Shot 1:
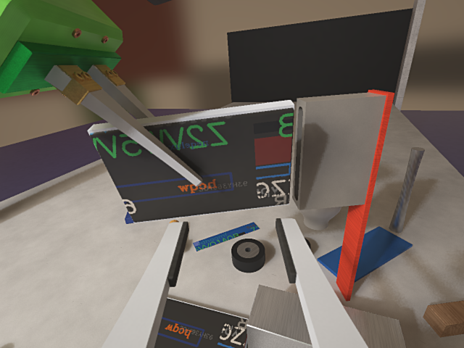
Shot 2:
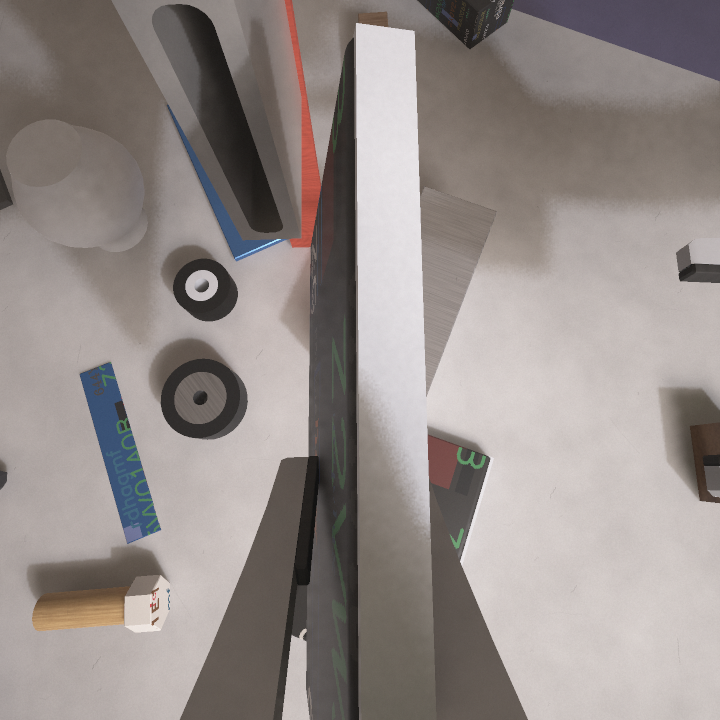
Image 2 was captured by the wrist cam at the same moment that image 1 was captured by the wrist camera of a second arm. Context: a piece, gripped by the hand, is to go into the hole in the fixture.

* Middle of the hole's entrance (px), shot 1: [298, 157]
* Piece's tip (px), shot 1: [289, 159]
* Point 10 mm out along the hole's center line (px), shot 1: [286, 158]
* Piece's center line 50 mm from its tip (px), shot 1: [222, 167]
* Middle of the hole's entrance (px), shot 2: [237, 156]
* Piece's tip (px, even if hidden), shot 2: [344, 181]
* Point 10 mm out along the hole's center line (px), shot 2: [236, 189]
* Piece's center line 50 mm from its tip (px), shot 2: [345, 387]
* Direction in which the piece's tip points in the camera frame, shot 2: [-0.01, -0.99, 0.16]
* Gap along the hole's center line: 0.0162 m
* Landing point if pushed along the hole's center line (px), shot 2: [343, 122]
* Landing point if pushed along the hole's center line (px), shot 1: [311, 157]

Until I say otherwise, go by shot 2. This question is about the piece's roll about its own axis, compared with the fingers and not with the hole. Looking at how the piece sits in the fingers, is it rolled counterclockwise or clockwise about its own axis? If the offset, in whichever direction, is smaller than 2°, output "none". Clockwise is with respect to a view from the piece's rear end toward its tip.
Clockwise

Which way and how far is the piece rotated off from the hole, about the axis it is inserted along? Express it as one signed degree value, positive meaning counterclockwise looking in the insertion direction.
-11°

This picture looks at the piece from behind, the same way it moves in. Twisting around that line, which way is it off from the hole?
Clockwise.

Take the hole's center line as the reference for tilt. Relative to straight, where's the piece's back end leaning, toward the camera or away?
It's leaning away from the camera.

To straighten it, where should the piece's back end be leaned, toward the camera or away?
It should be leaned toward the camera.

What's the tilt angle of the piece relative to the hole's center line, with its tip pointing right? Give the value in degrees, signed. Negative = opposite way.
1

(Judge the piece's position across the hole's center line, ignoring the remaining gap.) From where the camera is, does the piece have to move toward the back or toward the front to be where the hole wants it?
back

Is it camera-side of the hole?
Yes.
